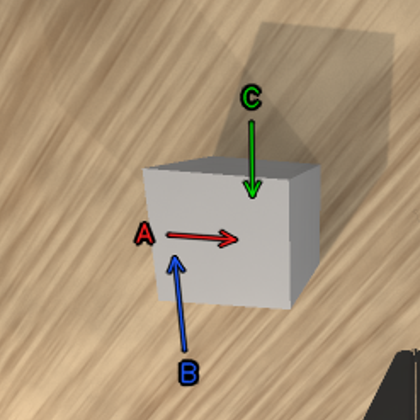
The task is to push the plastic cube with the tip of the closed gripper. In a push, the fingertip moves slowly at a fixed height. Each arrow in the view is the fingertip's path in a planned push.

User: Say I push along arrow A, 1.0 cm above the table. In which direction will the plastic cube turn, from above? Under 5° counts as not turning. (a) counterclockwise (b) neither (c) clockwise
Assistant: a
